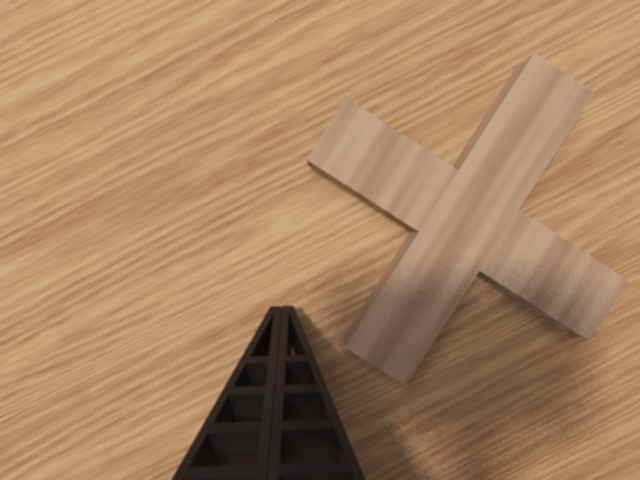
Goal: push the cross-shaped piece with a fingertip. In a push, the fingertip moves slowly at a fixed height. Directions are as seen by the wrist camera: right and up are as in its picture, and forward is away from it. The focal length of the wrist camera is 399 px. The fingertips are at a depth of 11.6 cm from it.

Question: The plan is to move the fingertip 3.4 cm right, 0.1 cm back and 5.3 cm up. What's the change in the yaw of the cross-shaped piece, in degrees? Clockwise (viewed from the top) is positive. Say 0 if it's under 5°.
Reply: 26

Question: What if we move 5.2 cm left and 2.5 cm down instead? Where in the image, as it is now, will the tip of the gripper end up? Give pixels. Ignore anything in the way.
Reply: [103, 409]
